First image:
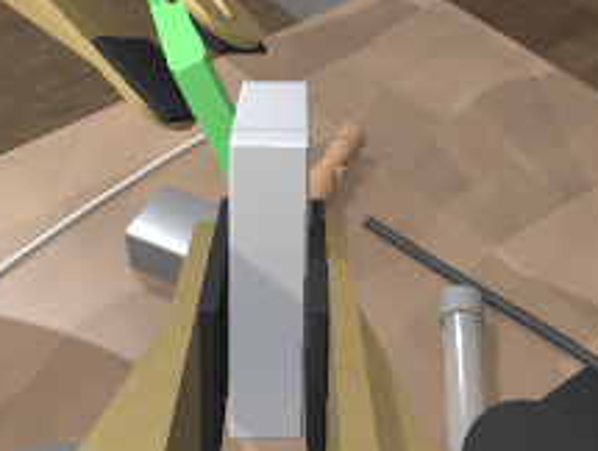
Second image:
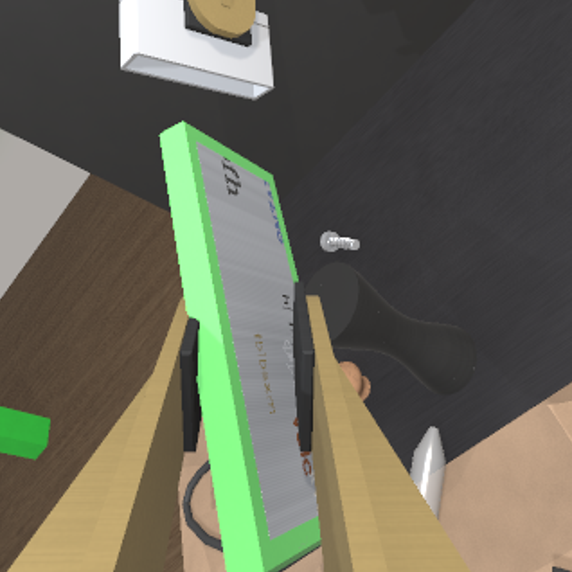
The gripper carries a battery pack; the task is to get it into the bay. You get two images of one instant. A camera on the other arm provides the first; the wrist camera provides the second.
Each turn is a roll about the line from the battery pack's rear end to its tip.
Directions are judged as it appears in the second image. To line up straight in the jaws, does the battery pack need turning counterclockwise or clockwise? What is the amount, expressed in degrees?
clockwise, 31 degrees
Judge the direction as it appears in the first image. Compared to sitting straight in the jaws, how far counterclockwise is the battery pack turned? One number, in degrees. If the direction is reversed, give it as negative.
-31
